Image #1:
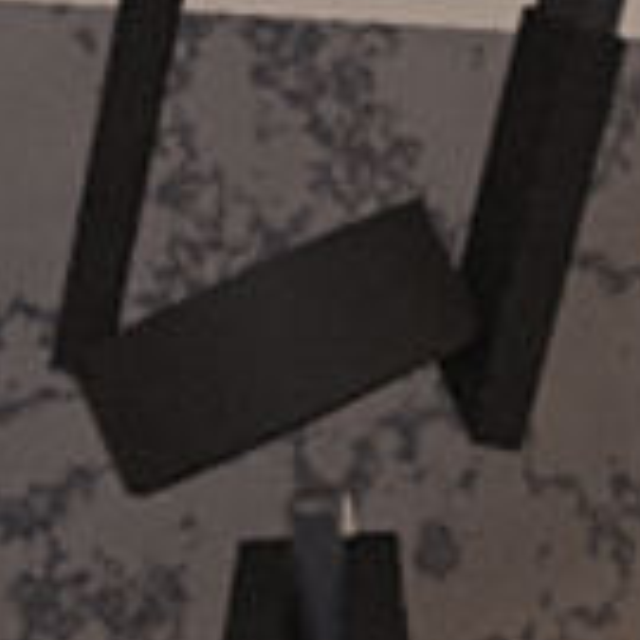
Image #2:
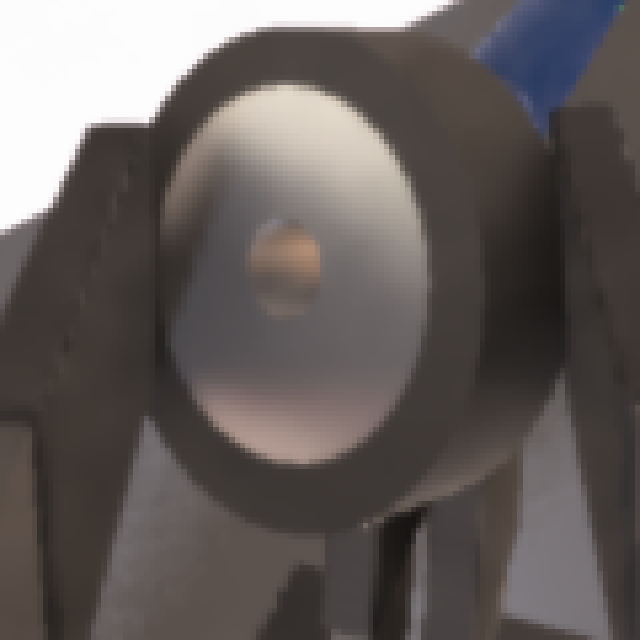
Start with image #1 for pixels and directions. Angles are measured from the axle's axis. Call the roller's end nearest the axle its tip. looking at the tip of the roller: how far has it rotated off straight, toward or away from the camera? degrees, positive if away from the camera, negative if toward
-12°

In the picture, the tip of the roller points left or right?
right
